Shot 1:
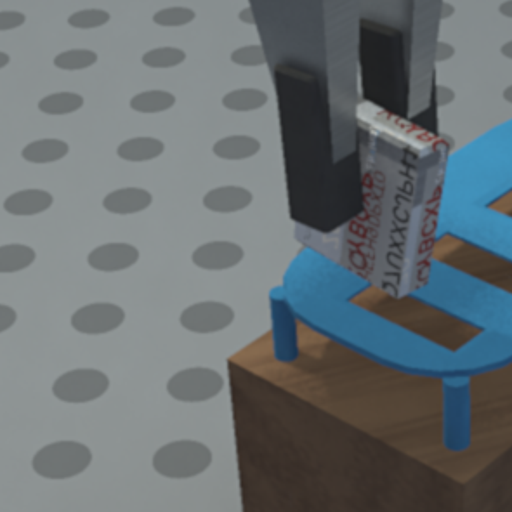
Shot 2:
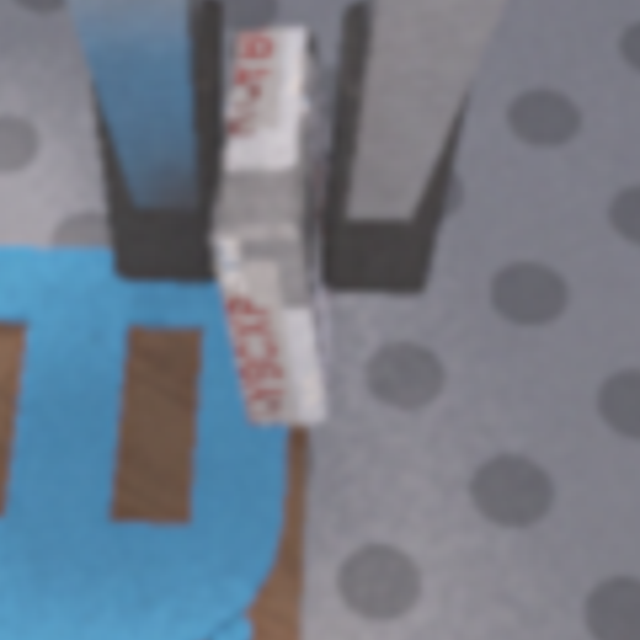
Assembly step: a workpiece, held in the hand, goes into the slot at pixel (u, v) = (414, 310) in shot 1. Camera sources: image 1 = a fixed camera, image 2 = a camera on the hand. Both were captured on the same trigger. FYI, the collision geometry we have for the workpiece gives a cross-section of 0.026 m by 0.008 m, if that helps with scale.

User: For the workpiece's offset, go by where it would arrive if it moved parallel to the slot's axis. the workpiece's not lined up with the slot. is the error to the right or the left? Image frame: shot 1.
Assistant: to the left
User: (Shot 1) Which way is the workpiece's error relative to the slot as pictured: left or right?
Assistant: Left
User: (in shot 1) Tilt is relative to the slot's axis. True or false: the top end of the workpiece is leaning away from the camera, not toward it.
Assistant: True
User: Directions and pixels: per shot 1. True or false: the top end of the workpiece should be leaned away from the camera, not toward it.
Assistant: False
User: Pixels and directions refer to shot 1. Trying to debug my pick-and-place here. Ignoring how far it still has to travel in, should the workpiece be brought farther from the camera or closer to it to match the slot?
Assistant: Farther
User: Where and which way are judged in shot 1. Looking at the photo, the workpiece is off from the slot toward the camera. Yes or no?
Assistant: Yes
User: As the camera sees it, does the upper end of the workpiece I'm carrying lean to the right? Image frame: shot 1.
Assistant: Yes
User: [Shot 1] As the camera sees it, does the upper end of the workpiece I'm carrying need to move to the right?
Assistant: No
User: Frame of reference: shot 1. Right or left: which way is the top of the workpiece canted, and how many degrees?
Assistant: Right, 9 degrees
